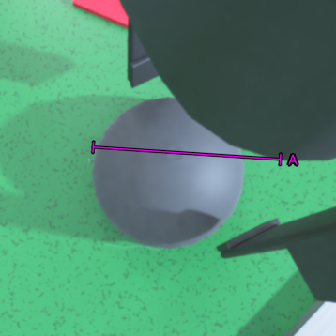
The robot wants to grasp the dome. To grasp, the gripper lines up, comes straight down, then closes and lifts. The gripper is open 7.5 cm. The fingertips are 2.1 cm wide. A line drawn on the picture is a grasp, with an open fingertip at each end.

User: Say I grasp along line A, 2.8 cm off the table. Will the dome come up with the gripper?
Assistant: No.
